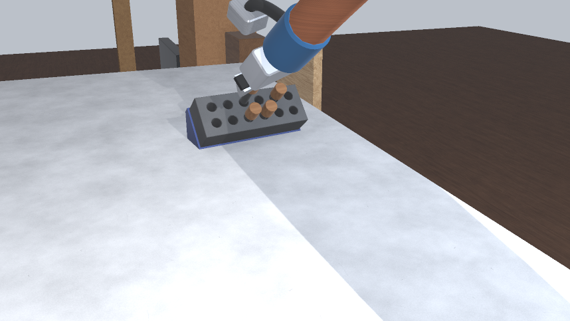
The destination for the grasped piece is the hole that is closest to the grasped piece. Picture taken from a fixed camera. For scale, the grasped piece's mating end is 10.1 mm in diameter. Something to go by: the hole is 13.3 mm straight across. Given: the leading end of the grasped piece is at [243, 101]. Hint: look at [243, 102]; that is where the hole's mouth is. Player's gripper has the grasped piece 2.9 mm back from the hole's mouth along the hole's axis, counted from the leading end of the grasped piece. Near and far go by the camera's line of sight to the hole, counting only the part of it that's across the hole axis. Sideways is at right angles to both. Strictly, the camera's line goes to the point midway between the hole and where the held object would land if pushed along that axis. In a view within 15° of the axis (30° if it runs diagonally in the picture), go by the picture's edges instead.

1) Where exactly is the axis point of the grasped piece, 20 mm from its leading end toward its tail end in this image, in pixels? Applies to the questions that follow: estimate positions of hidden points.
[247, 94]
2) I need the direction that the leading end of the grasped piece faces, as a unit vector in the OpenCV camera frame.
[-0.38, 0.40, 0.83]
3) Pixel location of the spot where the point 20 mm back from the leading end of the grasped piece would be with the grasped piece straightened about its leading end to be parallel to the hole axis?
[247, 94]
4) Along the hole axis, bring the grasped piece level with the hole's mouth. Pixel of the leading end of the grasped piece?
[242, 102]
